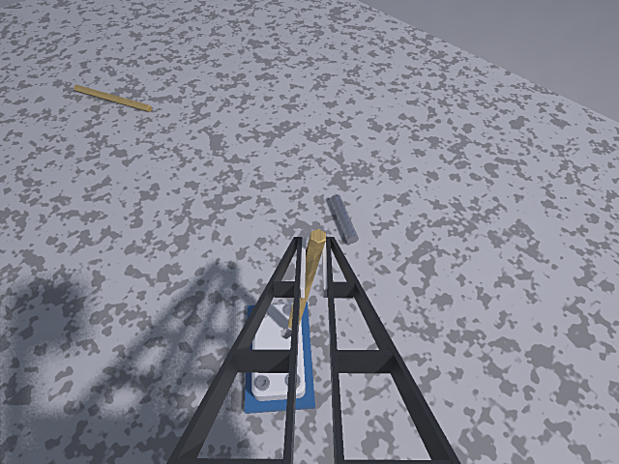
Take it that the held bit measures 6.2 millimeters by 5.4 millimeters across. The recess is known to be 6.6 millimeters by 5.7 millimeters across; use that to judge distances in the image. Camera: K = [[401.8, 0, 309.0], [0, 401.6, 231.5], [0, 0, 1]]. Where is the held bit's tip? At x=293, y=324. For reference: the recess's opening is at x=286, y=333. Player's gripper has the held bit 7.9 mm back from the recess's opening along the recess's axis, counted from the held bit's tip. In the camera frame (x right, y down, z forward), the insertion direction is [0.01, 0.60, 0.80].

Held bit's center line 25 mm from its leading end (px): x=299, y=304
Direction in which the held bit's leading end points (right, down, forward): [-0.14, 0.57, 0.81]
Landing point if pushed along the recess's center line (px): x=293, y=330
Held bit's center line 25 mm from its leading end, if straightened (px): x=291, y=302

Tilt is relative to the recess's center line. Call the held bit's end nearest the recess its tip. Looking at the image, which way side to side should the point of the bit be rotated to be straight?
Right

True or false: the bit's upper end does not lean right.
false

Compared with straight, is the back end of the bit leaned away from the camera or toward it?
Toward the camera

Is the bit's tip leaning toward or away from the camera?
It's leaning away from the camera.

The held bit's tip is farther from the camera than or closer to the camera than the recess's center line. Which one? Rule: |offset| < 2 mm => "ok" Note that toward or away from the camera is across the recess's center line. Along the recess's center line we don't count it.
ok

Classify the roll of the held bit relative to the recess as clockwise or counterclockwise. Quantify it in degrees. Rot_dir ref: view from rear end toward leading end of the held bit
4° clockwise

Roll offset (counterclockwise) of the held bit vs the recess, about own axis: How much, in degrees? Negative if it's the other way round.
-4
